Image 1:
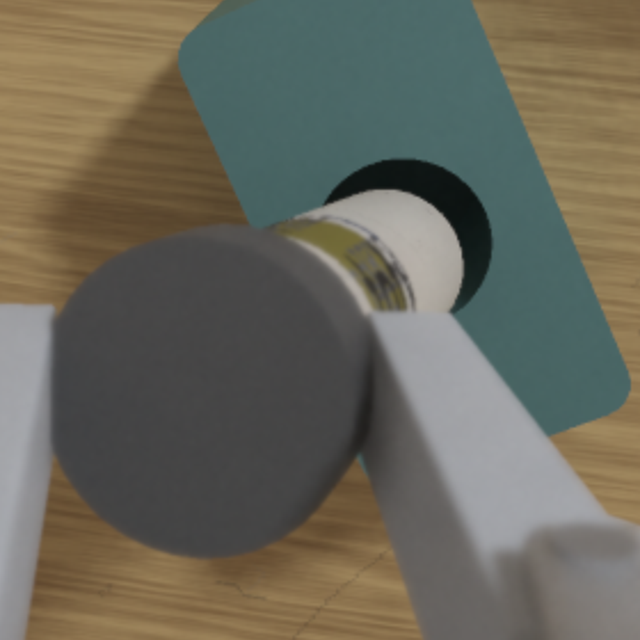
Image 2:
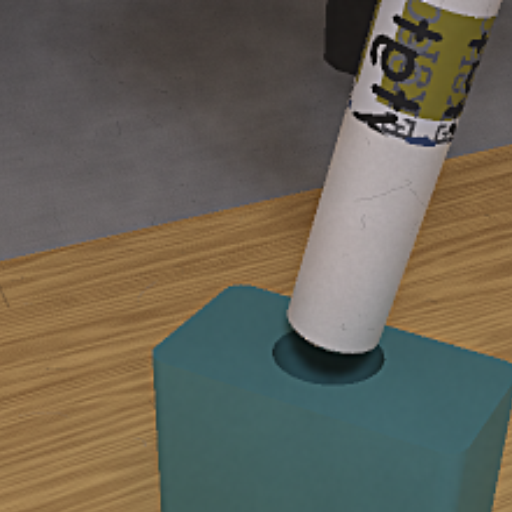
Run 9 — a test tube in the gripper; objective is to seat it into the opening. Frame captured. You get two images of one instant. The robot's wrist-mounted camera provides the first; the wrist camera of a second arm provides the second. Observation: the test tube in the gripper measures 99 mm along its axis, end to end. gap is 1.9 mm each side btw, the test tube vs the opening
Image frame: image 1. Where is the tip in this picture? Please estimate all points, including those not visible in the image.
[385, 265]
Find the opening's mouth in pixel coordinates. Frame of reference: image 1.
[401, 245]
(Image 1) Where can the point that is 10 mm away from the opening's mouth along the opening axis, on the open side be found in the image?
[402, 263]
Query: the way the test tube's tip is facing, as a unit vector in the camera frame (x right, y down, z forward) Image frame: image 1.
[0.31, -0.08, 0.95]
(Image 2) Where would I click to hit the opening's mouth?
[328, 354]
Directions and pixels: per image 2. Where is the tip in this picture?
[332, 328]
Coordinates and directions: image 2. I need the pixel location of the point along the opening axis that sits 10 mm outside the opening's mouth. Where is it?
[331, 315]
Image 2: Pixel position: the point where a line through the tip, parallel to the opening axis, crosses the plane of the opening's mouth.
[331, 348]
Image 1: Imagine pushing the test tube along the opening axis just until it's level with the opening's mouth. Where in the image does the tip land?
[385, 256]
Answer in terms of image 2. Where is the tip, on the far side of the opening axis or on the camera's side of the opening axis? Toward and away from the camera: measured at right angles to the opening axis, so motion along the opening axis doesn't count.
far side
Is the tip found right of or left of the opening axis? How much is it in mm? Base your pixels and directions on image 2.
right, 1 mm
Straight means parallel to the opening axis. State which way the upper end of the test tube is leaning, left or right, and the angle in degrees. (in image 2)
Right, 13 degrees
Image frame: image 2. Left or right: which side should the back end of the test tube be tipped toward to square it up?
Left
